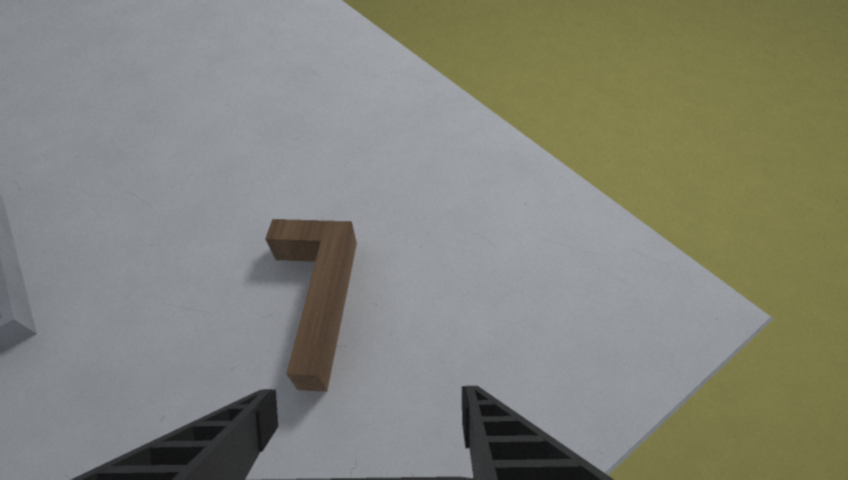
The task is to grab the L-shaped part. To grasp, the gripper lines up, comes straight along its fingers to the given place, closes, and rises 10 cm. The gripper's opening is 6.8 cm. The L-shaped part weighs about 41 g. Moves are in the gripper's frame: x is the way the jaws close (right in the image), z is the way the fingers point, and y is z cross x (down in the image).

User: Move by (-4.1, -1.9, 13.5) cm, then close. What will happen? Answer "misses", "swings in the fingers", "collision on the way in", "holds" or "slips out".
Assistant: holds
